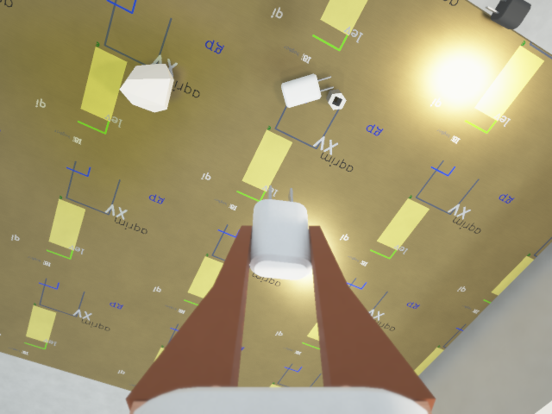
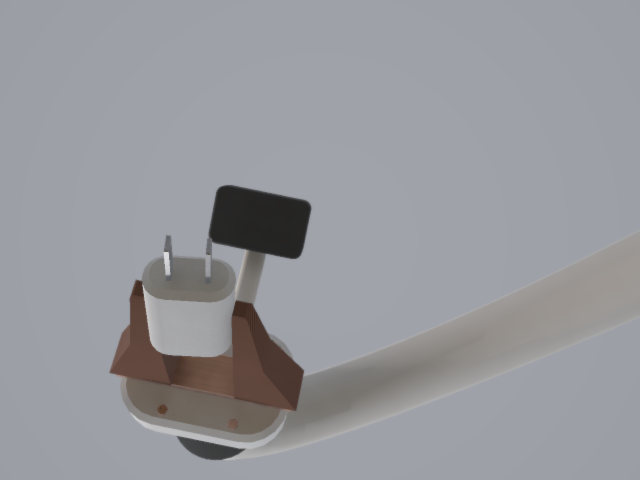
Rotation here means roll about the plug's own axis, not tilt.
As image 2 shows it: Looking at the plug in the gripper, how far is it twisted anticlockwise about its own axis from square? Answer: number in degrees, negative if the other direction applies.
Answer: +9.7
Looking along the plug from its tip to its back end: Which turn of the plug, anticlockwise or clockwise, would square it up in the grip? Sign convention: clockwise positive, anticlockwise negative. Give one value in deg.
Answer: +9.7
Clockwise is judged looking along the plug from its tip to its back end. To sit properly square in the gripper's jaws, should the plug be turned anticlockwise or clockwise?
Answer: Clockwise
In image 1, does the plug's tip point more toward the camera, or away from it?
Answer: Away
